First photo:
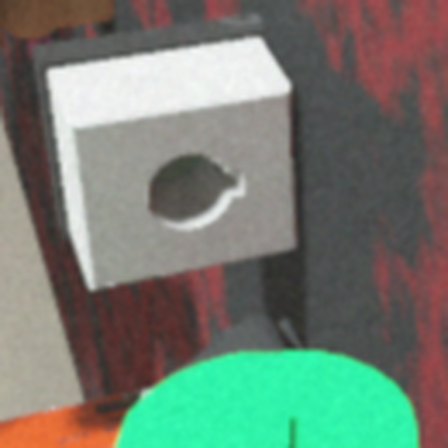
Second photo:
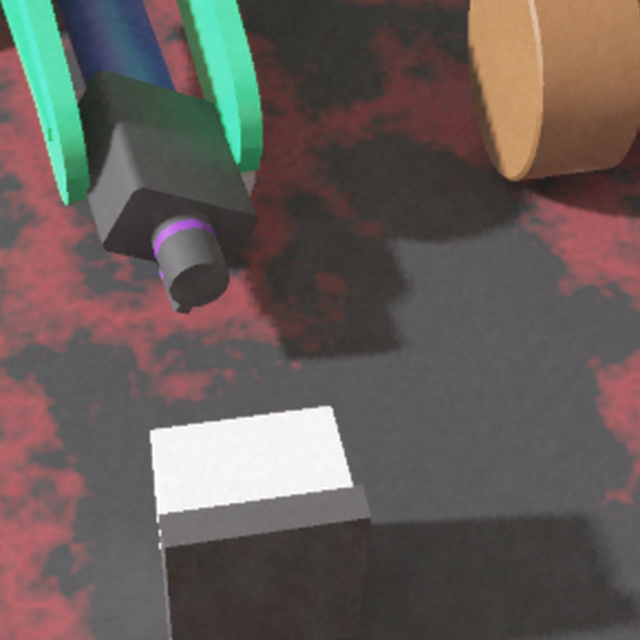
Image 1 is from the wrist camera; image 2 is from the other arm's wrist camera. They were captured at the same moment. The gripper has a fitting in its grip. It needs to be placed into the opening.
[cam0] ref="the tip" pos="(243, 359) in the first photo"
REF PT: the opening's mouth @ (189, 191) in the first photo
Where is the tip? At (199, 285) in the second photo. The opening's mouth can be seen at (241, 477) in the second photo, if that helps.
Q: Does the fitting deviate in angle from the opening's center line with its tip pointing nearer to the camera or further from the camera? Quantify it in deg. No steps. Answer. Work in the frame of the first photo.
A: 5.2° further

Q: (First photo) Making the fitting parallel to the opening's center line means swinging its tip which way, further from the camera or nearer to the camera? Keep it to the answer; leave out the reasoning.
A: Nearer

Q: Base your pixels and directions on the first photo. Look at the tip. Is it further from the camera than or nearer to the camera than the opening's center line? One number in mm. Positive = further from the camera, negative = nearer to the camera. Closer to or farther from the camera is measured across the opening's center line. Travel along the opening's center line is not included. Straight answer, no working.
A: -0.6

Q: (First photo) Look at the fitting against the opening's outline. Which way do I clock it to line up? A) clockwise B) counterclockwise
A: A

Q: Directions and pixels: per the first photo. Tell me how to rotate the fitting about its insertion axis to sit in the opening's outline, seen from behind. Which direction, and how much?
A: Clockwise, 29.5 degrees

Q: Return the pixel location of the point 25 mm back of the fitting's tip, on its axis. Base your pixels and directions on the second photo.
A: (150, 144)

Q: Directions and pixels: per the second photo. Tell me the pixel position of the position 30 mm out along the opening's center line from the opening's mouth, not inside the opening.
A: (197, 282)

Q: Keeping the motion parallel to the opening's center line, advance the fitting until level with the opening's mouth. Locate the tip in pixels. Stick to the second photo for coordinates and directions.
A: (240, 467)

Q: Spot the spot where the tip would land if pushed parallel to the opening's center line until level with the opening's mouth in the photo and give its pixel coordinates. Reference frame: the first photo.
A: (170, 194)
